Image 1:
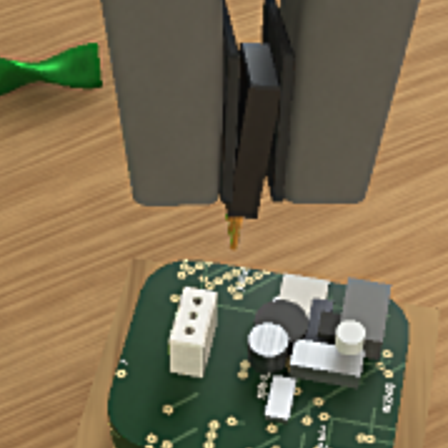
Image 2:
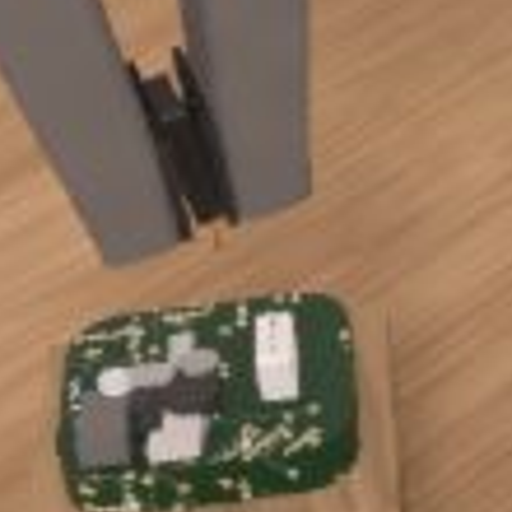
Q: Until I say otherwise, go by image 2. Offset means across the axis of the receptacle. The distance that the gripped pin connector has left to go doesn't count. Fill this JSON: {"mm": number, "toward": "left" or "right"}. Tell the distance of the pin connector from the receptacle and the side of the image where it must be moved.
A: {"mm": 5.0, "toward": "right"}
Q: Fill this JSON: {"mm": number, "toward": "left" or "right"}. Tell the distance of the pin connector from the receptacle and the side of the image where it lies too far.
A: {"mm": 5.0, "toward": "left"}
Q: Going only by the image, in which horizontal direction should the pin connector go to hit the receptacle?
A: Rightward
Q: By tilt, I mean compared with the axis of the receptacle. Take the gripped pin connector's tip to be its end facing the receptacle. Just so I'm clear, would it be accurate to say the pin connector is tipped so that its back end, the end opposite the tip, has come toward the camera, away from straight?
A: Yes
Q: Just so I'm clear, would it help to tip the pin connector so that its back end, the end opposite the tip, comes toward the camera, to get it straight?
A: No
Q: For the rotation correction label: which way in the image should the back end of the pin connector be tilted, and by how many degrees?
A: Right, 7°
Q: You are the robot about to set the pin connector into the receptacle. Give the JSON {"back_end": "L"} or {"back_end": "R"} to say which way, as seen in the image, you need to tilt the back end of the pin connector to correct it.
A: {"back_end": "R"}
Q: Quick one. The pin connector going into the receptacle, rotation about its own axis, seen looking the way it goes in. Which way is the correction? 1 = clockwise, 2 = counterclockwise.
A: 1
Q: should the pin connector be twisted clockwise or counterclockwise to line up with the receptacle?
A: clockwise
